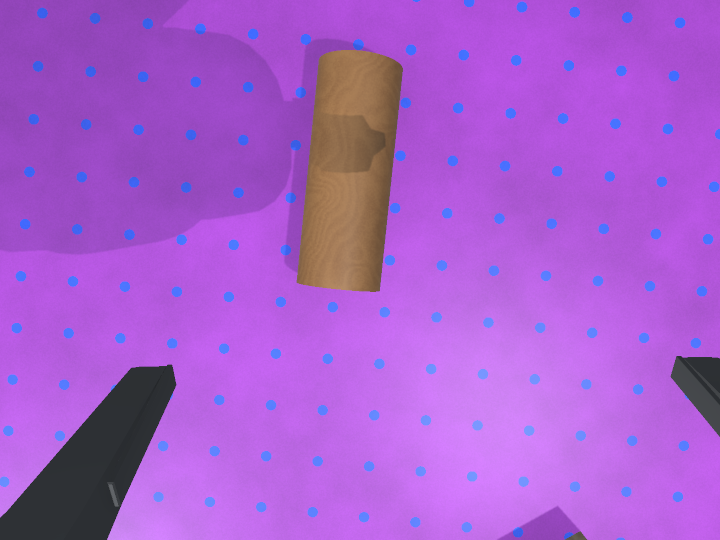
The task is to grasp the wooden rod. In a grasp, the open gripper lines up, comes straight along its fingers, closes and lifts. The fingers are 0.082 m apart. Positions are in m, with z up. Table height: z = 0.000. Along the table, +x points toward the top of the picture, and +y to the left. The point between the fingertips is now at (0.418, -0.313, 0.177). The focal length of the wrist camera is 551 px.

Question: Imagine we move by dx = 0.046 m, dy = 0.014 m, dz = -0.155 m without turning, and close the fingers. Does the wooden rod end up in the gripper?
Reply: Yes.

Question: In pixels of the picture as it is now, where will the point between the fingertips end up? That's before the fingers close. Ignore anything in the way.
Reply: (352, 194)

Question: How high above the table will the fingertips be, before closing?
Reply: 0.023 m

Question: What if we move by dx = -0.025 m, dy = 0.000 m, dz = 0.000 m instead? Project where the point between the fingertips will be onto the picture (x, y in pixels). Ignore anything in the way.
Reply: (423, 522)

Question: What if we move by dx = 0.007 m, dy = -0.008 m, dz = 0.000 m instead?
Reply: (472, 325)

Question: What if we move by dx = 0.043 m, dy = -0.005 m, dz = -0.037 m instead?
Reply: (429, 151)
